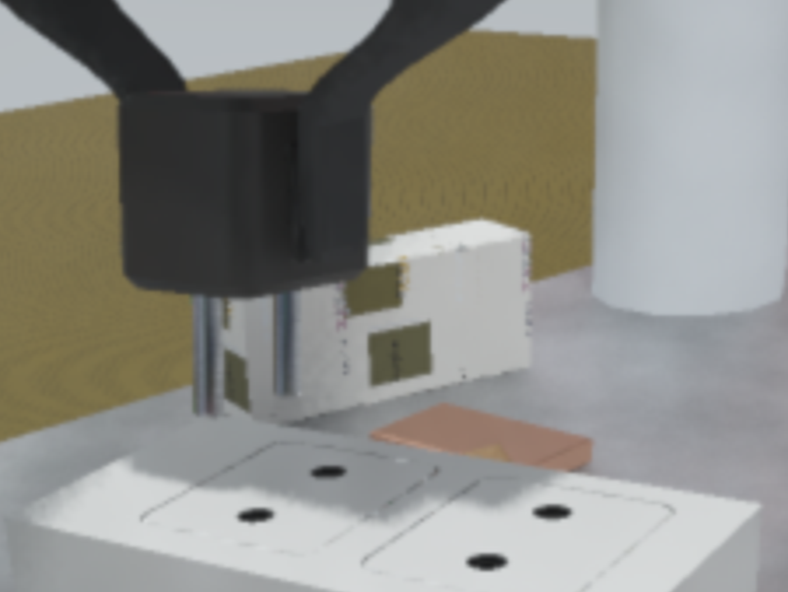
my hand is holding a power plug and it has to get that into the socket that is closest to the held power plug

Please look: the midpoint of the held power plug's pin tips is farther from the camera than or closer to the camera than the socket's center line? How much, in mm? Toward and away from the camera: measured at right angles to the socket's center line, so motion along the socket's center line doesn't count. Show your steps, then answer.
Leading end at (248, 405), socket at (293, 493)
Gap along the axis ≈ 10.5 mm
Pushed straight in, it lands at (254, 472)
Its miss has a component of 23.5 px farther from the camera
Scale that way ≈ 2.39 px/mm
Offset = 23.5 / 2.39 = 9.8 mm
Answer: farther, 9.8 mm
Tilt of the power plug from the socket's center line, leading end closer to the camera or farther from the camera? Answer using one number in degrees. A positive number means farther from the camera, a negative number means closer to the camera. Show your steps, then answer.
If it were straight, the power plug would be seen about 72° from end-on
It's seen about 78° from end-on
Its tail end leans 78 - 72 = 6° farther from the camera, so its leading end points closer to the camera
Answer: -6
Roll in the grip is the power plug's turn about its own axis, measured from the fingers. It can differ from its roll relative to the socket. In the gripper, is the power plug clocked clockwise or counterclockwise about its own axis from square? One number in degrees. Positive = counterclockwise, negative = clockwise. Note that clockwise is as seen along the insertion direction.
4
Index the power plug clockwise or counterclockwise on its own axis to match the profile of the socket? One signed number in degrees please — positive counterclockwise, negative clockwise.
2
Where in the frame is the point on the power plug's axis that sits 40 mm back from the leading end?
(247, 118)
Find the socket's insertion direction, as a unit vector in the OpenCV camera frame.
[0.06, 0.87, 0.49]
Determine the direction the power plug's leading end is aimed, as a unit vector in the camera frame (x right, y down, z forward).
[-0.01, 0.92, 0.39]
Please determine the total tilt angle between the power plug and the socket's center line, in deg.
8°
